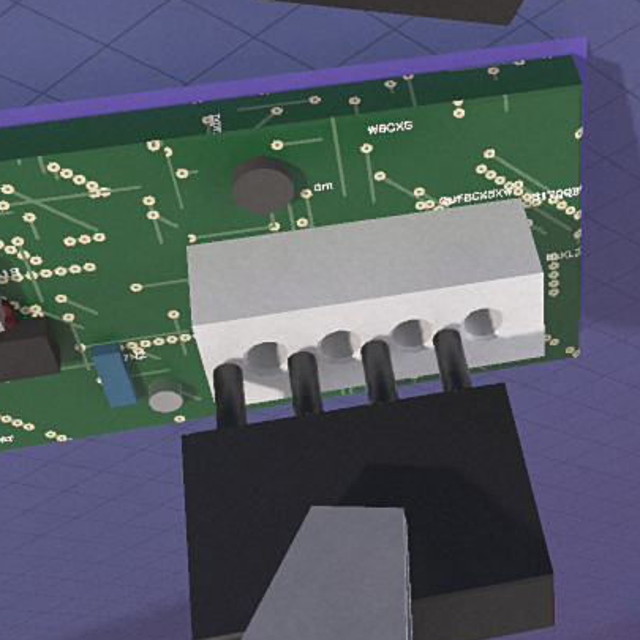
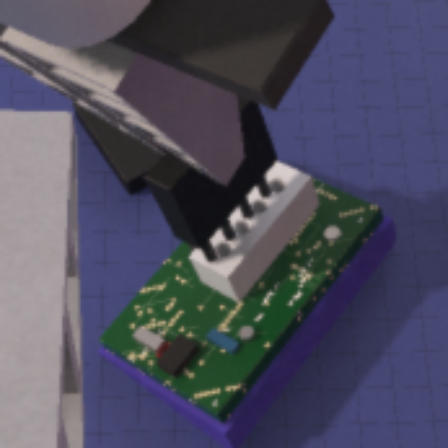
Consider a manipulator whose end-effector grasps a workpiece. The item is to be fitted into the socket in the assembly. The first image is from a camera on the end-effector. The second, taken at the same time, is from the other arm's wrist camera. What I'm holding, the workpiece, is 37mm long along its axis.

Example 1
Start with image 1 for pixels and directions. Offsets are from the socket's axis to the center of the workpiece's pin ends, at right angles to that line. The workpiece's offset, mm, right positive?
-4.5 mm
